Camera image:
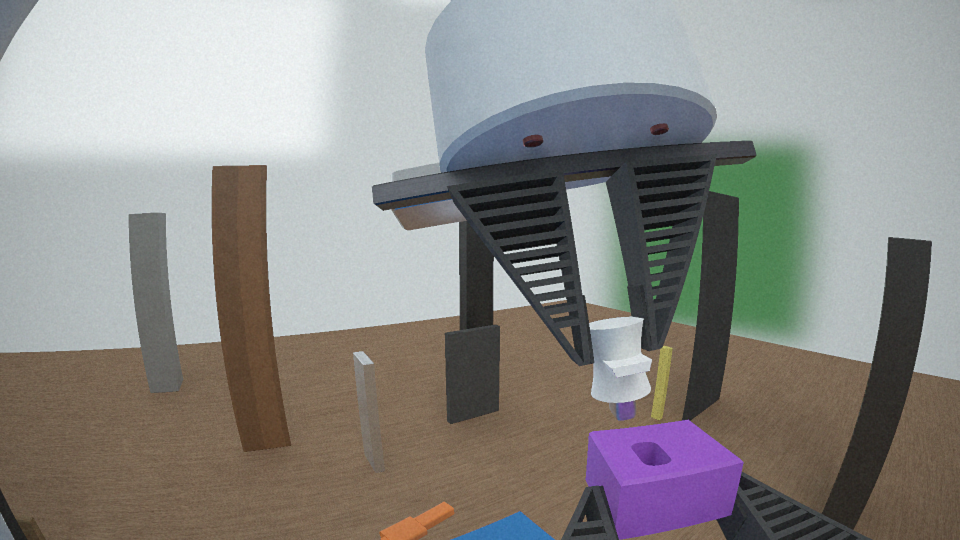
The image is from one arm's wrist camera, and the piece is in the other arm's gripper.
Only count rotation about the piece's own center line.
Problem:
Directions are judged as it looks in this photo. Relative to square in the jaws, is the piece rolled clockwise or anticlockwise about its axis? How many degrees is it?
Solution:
4° clockwise
